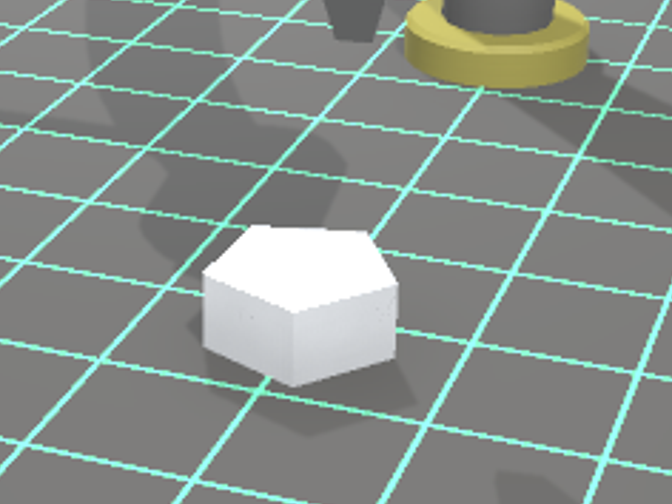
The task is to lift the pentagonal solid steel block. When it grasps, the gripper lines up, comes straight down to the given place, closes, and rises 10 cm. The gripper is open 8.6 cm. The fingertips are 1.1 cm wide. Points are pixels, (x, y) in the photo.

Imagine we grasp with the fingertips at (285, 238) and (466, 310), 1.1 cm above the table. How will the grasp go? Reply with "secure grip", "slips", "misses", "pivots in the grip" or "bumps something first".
slips
